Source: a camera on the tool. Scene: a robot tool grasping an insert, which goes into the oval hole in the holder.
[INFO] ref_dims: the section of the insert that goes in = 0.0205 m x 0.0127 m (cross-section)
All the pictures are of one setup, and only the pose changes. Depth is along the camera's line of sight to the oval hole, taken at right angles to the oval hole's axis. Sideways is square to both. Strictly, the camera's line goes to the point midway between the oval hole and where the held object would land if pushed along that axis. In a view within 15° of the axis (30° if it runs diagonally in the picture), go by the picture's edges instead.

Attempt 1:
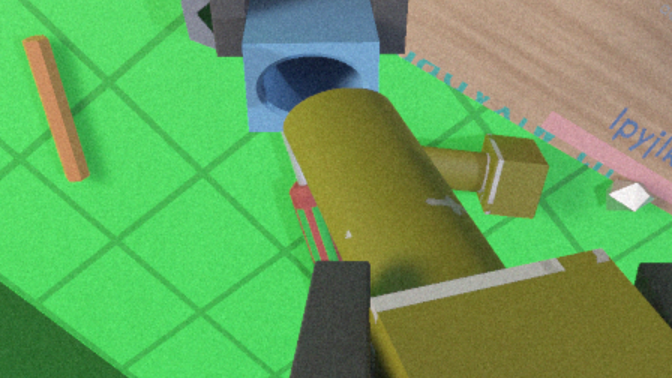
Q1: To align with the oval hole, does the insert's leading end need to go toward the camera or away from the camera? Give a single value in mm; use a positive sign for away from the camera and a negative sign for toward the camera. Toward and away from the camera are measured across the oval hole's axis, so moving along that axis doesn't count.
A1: 3.1

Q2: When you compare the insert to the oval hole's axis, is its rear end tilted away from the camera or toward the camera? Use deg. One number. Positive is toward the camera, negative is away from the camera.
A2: -7

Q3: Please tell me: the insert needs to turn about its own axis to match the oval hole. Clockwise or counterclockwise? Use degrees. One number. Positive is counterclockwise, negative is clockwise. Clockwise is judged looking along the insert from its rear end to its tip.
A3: 0

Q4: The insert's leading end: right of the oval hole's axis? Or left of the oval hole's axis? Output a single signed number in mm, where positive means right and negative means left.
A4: 4.7

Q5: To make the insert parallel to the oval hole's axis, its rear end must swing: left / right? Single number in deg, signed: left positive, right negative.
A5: 15

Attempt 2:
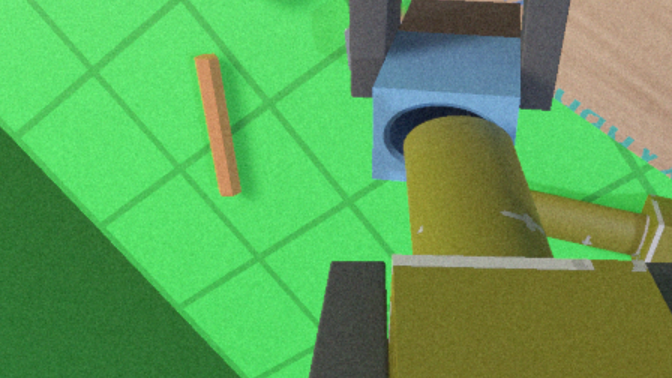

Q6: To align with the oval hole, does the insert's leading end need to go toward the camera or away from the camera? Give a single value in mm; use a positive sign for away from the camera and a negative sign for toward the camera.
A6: -0.1

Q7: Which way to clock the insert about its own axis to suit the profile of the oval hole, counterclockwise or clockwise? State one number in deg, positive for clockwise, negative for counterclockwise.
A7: -1

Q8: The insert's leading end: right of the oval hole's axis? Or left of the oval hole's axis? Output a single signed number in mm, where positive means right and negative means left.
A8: 3.1

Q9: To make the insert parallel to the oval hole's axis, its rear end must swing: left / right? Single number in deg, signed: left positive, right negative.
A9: 9

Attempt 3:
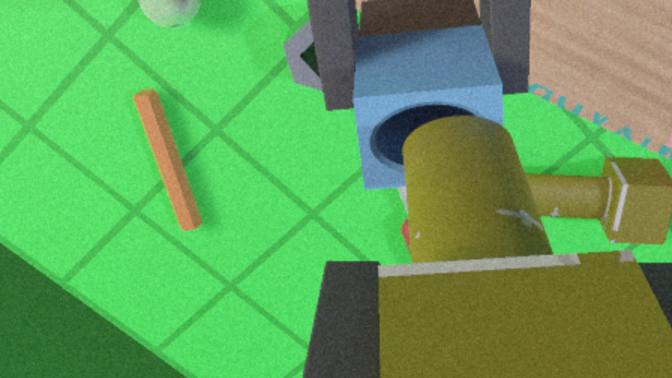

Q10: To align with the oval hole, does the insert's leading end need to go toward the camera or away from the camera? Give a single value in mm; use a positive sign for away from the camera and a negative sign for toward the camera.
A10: -2.4

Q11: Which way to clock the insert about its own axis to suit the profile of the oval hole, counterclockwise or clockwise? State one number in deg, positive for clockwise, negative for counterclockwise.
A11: -2

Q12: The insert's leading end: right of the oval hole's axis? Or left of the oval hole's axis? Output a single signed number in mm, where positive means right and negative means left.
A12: 4.7

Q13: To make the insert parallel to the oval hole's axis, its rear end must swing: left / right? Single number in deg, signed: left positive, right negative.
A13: 1

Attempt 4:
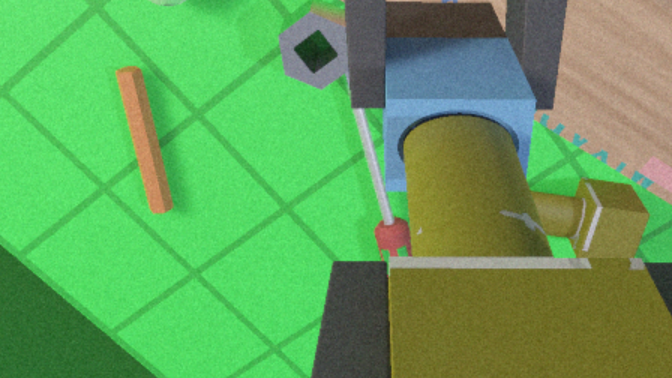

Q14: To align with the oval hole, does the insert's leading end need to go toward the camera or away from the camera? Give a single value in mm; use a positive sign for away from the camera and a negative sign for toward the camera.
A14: 0.0

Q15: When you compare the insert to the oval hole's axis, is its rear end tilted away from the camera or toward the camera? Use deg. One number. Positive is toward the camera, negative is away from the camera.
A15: 0

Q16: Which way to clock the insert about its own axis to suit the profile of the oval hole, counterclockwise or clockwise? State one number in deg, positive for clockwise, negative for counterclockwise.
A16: 0

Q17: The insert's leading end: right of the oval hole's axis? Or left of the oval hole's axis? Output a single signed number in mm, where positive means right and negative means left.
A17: 0.0

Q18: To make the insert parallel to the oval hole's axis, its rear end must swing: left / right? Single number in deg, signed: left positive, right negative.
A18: 0

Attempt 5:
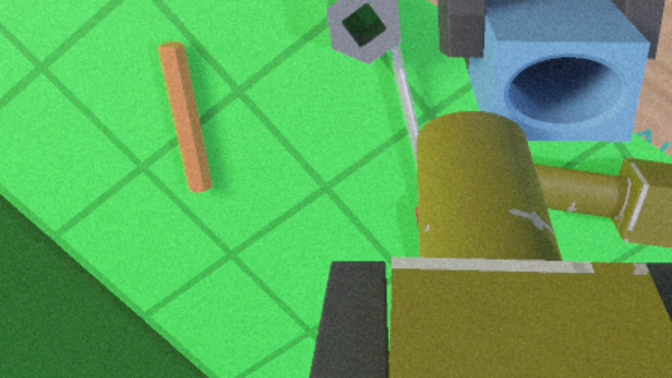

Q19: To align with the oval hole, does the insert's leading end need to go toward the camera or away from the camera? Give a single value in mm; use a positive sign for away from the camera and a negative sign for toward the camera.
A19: -1.2

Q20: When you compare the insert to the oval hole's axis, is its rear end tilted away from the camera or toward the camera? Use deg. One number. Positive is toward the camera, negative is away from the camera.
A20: 0

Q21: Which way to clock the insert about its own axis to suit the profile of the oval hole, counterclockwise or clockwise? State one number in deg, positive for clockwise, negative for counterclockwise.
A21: 0

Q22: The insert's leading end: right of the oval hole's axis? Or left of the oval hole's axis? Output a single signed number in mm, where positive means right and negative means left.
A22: -19.0

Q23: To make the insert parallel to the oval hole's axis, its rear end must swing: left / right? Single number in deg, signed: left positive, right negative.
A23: -2

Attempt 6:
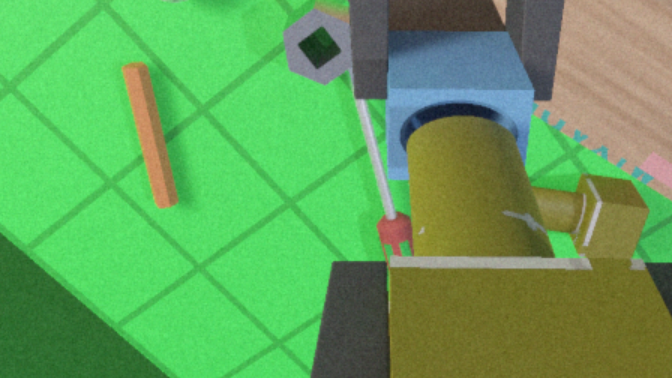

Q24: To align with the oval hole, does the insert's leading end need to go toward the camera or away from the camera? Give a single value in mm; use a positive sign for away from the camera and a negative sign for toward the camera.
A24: 0.0

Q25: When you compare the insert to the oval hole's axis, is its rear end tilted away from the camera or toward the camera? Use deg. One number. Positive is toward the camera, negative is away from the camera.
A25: 0

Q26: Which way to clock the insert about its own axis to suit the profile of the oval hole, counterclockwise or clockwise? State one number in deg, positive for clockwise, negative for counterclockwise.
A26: 0

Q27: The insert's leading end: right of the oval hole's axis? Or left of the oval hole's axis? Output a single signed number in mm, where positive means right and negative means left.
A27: 0.1

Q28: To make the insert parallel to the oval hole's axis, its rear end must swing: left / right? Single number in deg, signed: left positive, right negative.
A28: 0

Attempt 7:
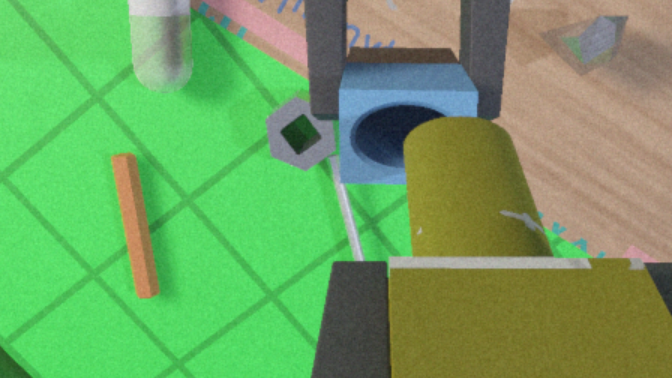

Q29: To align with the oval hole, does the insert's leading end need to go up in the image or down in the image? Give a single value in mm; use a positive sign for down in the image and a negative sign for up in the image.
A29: 0.6

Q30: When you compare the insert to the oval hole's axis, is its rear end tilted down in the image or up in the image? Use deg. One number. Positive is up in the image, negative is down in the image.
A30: -11

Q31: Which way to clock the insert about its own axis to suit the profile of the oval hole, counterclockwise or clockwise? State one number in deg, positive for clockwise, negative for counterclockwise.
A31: 0

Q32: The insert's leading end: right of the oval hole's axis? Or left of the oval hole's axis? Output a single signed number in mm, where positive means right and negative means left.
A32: 9.2

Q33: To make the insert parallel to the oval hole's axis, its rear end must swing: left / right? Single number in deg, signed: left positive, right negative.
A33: 1

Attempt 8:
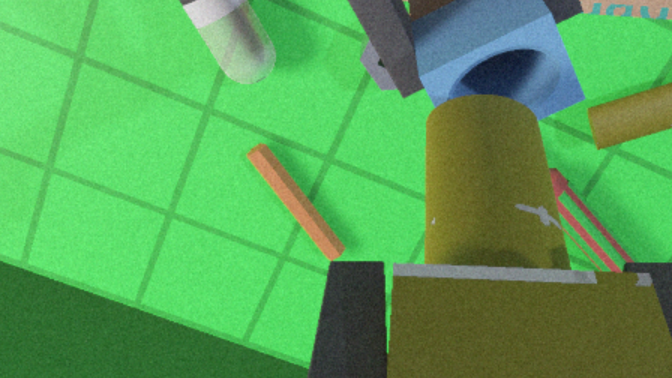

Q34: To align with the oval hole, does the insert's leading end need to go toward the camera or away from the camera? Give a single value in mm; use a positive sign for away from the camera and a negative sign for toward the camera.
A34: -0.8

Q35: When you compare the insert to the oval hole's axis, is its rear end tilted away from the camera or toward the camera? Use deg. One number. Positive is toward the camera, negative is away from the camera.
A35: -4

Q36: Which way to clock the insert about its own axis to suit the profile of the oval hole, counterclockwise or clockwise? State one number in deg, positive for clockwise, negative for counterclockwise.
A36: -28

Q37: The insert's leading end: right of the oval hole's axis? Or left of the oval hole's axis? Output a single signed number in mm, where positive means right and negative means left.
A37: -5.9

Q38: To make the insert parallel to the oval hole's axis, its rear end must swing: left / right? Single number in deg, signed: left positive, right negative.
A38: -5
